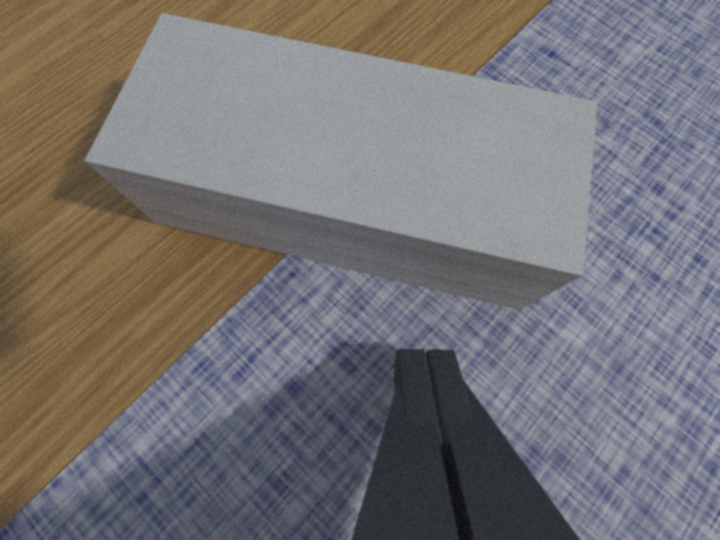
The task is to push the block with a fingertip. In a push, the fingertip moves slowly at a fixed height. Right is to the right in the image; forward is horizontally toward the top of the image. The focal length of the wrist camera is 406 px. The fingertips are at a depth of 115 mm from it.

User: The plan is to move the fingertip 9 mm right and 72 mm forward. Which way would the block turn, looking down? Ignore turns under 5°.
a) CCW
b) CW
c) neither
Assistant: a

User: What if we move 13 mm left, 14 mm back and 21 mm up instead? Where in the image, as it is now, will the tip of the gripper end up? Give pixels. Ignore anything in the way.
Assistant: [384, 420]
